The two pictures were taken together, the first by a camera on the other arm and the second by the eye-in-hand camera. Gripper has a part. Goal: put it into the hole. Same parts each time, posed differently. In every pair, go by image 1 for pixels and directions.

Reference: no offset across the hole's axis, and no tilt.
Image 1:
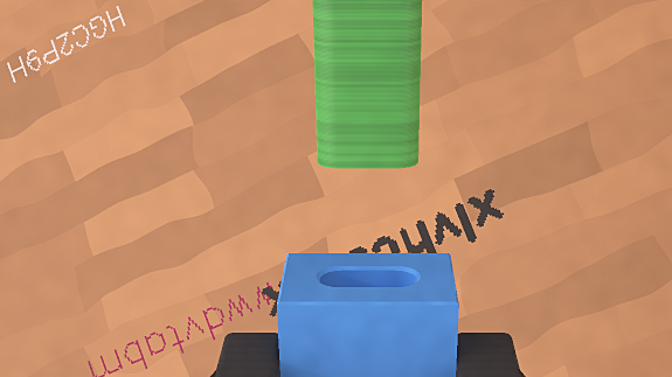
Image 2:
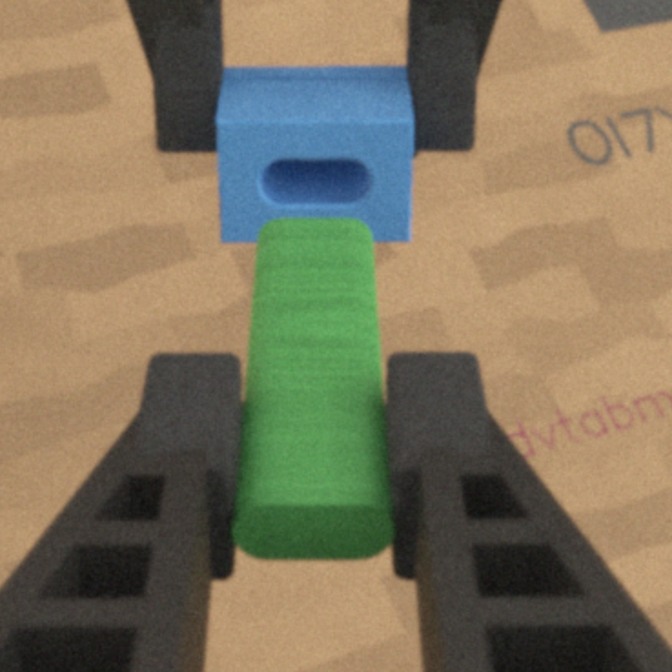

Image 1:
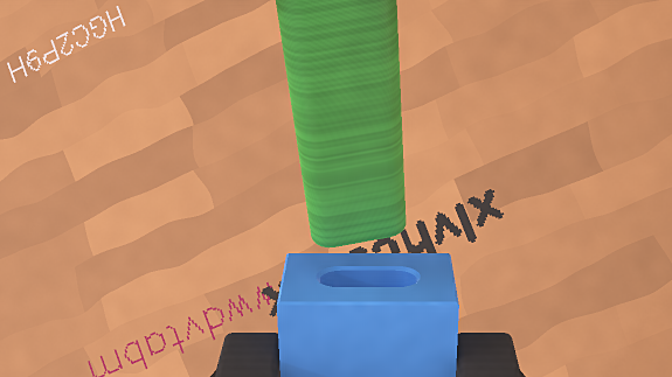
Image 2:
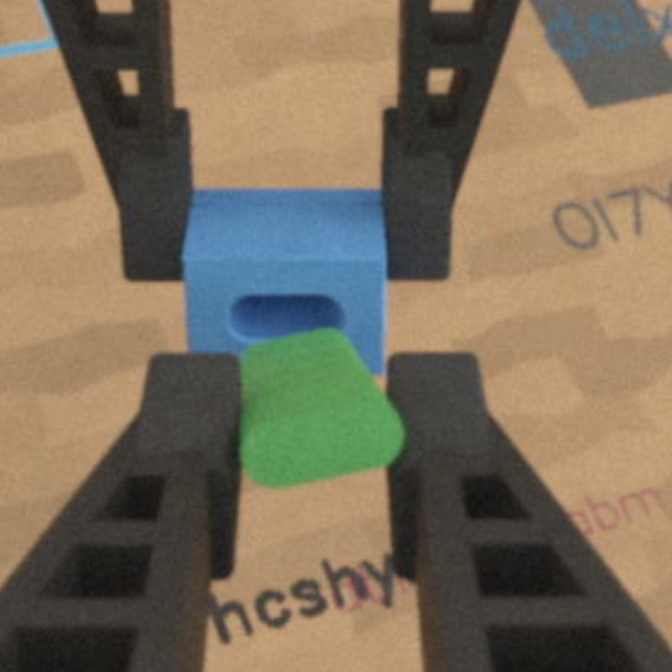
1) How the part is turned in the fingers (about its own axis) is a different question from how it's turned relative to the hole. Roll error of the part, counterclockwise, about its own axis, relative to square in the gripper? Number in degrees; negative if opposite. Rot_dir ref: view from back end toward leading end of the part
+11

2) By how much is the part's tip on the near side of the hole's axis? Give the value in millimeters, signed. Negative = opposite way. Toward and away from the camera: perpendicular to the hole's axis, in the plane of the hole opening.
-2

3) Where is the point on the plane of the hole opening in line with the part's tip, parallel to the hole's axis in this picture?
x=358, y=271

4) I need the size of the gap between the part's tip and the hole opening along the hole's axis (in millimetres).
7 mm

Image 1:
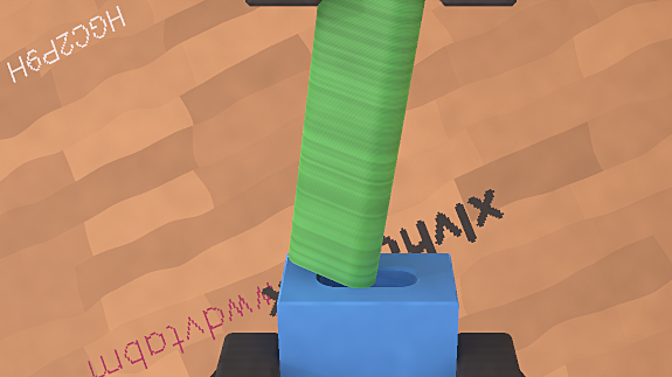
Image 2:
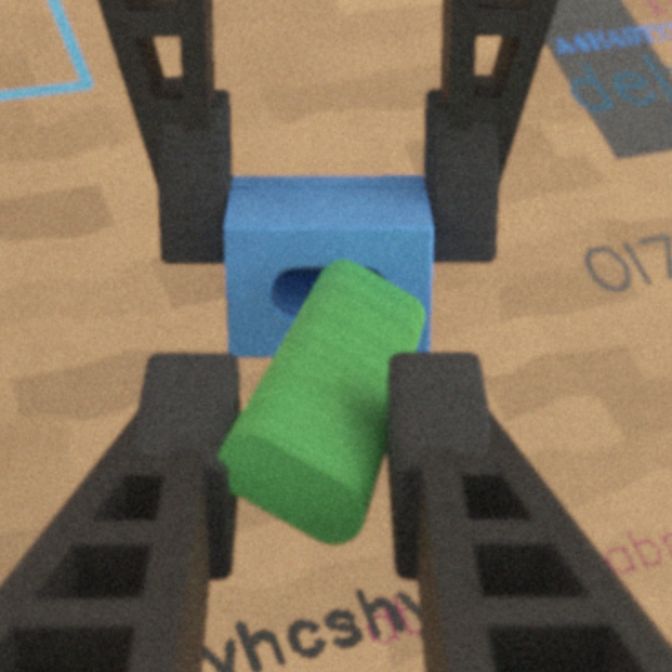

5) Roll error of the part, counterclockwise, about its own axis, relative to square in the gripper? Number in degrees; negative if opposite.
-29

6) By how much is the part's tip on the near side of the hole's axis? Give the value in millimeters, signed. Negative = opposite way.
0

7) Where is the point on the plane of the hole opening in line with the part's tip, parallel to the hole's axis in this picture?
x=331, y=276

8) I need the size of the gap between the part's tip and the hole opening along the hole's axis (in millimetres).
1 mm

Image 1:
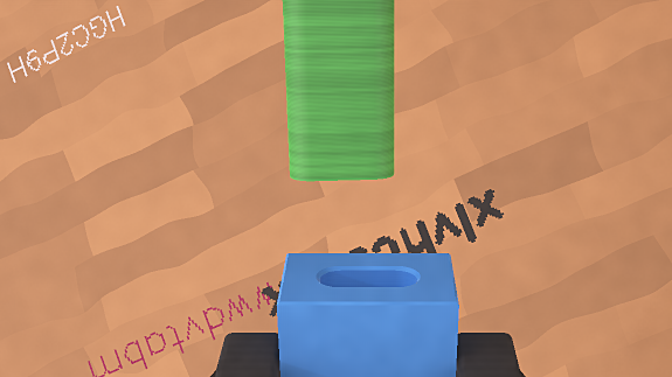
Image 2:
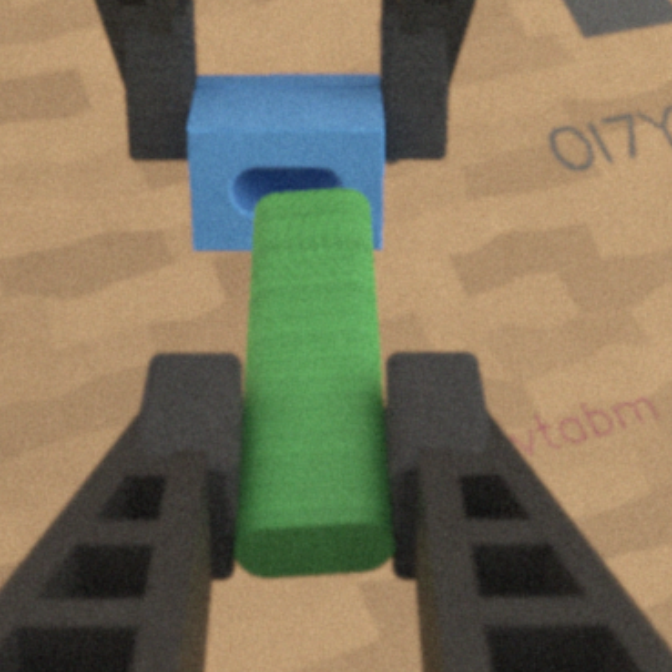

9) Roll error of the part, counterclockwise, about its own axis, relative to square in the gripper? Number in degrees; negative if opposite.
+4

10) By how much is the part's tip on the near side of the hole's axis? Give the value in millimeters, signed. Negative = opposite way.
+5

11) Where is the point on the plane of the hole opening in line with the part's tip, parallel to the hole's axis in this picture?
x=344, y=290

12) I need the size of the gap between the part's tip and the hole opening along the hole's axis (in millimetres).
19 mm

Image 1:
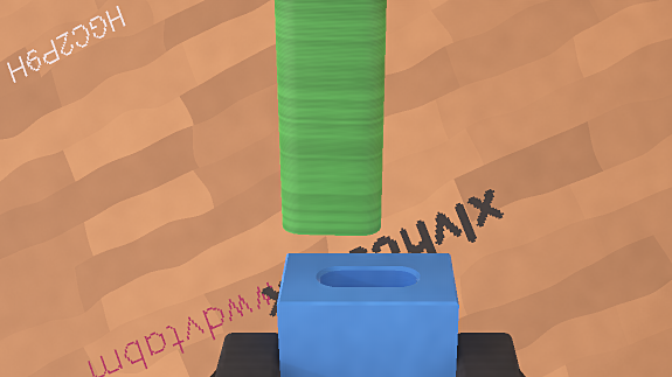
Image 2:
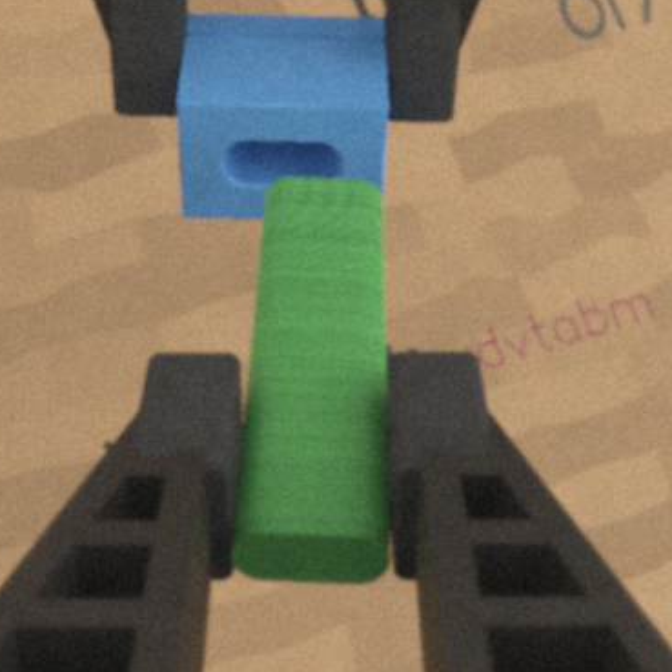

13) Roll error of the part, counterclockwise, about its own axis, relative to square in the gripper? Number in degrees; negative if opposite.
-2

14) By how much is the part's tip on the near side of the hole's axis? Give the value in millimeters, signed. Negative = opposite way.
+1

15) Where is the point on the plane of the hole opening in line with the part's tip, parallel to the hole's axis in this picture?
x=332, y=279

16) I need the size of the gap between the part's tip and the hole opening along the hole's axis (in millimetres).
9 mm

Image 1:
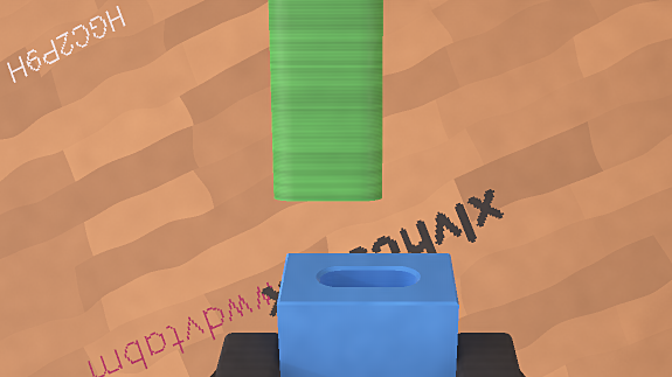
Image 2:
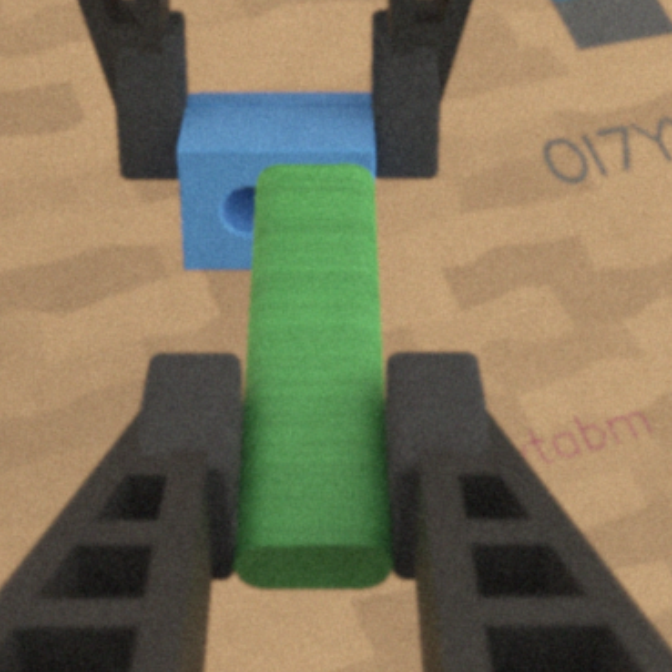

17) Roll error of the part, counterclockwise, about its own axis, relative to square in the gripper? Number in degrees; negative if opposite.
0

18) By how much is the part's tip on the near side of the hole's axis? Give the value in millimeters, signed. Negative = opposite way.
+11

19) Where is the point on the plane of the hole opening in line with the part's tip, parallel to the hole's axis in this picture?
x=330, y=309

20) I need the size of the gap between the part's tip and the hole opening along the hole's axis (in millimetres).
18 mm
